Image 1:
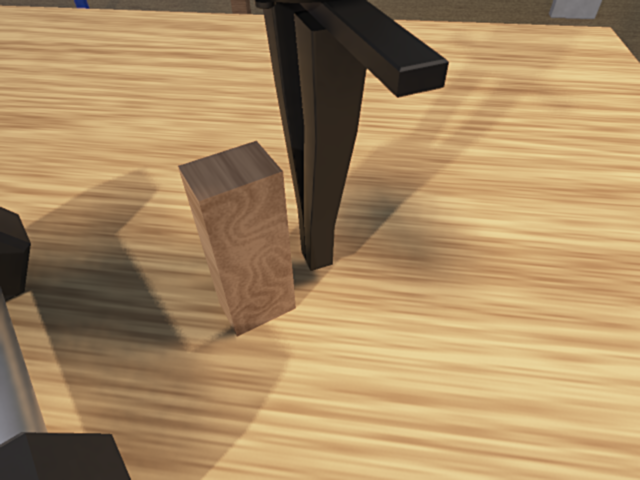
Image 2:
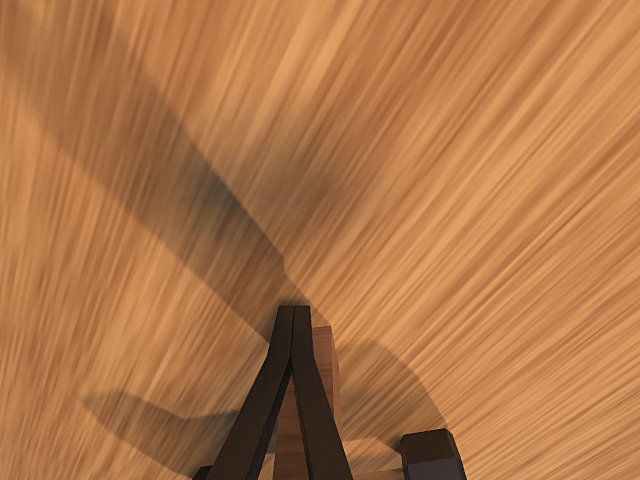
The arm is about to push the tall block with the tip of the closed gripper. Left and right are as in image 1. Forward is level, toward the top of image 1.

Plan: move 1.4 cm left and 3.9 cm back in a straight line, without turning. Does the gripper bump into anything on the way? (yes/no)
yes
